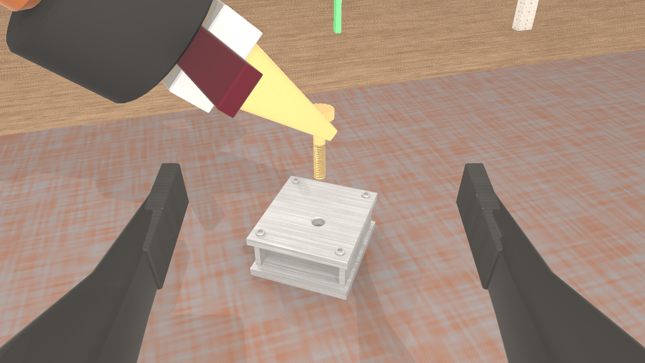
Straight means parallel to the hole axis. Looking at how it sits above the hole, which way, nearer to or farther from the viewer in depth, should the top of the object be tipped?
Toward the viewer
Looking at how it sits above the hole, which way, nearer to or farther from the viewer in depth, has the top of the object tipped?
Away from the viewer
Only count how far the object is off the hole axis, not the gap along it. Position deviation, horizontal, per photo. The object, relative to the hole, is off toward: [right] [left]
Right
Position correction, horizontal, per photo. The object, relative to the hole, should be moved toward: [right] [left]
Left
